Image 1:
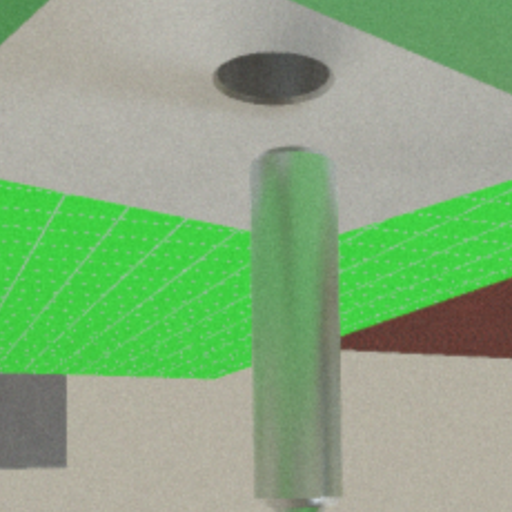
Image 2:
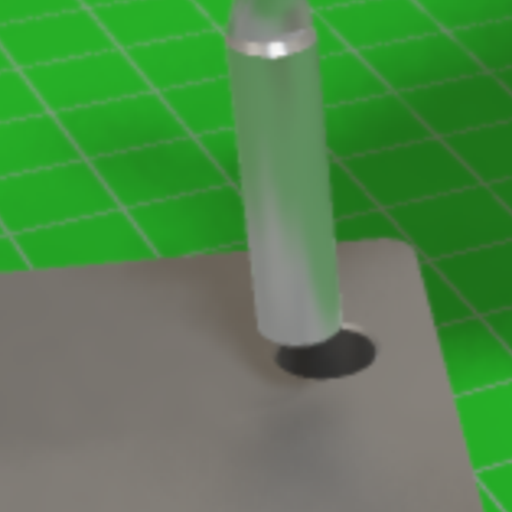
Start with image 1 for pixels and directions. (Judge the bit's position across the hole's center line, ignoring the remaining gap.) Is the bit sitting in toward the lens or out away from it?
out

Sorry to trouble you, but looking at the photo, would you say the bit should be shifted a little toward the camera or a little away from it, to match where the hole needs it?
toward

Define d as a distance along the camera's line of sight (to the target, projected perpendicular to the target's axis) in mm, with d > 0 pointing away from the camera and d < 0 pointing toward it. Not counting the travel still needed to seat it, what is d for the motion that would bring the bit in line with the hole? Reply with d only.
-5

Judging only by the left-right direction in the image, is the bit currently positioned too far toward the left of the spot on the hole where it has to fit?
No
